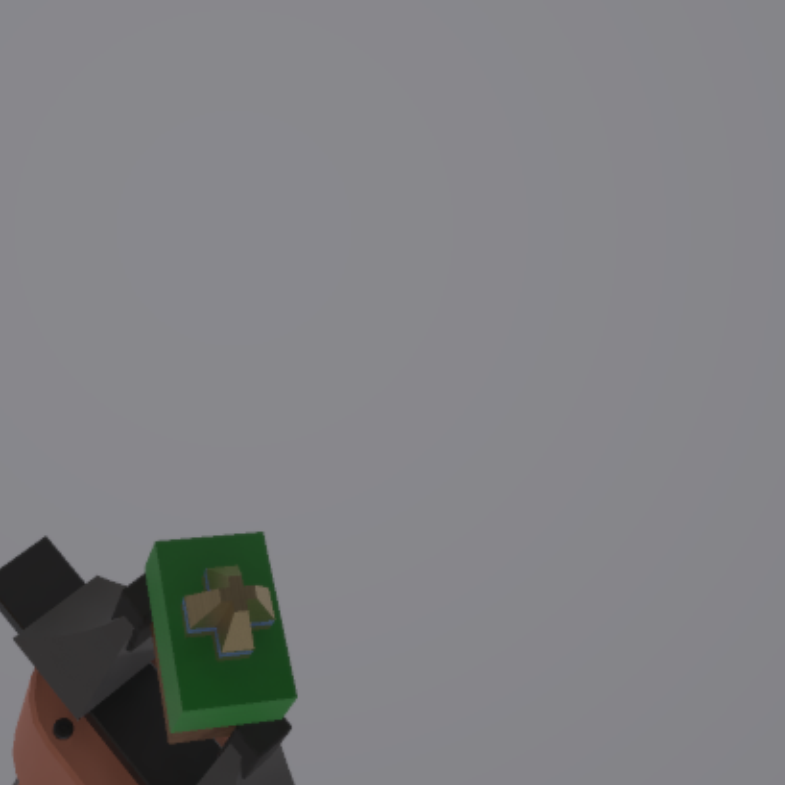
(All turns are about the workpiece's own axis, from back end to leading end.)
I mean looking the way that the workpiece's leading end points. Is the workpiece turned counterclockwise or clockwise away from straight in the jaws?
counterclockwise

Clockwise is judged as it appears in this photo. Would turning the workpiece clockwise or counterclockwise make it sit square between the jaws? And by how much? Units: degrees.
counterclockwise, 32 deg

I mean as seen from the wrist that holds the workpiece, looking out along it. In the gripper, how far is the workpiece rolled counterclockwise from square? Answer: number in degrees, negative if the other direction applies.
32

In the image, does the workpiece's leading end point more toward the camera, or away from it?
toward

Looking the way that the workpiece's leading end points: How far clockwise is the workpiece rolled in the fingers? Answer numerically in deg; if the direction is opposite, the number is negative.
-32
